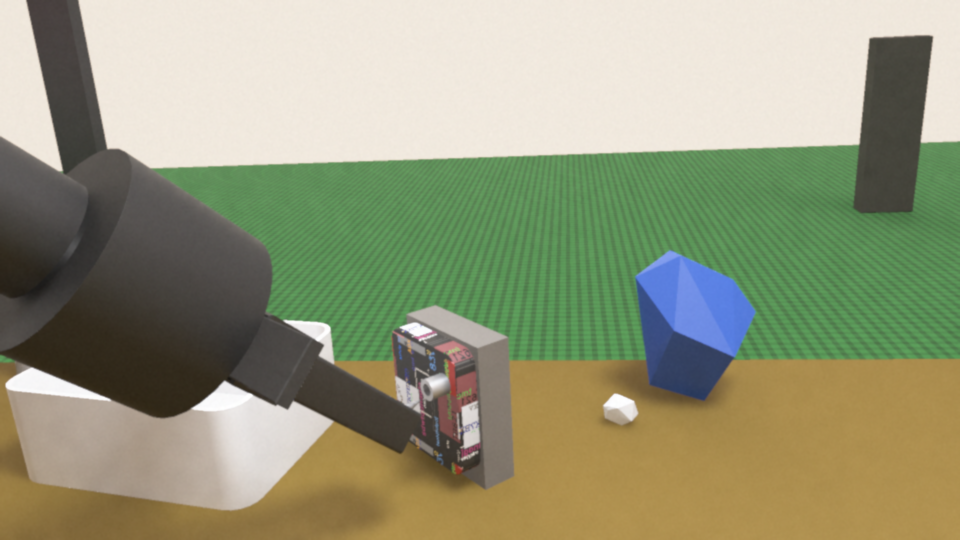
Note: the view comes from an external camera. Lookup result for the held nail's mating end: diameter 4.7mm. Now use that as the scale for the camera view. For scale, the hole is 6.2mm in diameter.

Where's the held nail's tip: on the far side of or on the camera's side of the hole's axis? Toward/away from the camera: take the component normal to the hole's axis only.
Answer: far side
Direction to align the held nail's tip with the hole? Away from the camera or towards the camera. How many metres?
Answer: 0.0017 m towards
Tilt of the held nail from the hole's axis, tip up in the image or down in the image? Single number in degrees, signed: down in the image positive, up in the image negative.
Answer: -7
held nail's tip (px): [419, 401]
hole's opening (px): [426, 390]
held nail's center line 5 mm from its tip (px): [411, 405]
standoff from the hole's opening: 0.0049 m
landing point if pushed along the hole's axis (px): [427, 398]
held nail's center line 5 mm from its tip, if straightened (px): [410, 404]
